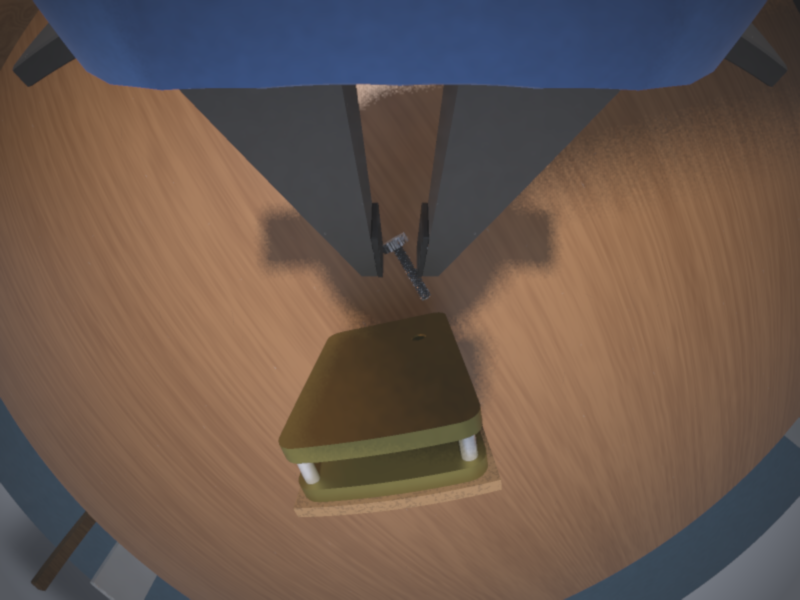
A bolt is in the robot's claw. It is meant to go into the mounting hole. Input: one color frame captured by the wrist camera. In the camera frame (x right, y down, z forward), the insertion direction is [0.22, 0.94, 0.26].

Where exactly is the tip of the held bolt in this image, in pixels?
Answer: (426, 297)

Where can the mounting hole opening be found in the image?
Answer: (418, 337)

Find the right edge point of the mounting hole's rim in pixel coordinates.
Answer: (424, 336)

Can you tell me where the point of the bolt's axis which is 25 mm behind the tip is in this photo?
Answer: (397, 247)

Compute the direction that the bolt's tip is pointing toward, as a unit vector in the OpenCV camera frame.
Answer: [0.51, 0.83, 0.23]

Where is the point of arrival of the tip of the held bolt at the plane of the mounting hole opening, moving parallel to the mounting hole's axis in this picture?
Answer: (433, 333)

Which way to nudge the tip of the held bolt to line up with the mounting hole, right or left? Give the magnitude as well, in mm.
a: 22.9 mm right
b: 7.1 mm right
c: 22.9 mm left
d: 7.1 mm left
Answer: d

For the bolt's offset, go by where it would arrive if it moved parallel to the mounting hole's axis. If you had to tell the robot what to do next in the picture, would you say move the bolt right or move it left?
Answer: I'd say move it left.

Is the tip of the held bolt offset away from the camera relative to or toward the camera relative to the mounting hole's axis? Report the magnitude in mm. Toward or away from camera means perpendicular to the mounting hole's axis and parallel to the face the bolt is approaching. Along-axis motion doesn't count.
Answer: Away, 1.1 mm

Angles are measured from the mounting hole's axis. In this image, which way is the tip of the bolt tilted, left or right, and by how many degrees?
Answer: Right, 18 degrees

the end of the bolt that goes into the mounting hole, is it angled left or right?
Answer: right
